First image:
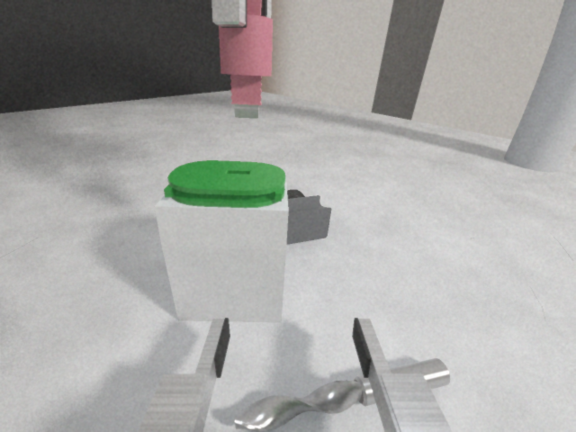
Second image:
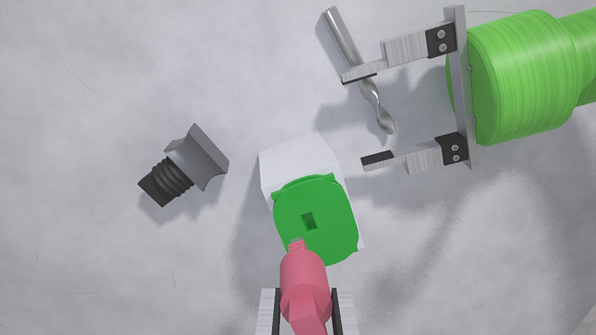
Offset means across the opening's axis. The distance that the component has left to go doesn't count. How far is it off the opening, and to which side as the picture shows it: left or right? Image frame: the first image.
4.9 mm to the right
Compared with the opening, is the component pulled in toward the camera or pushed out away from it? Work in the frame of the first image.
Pushed out
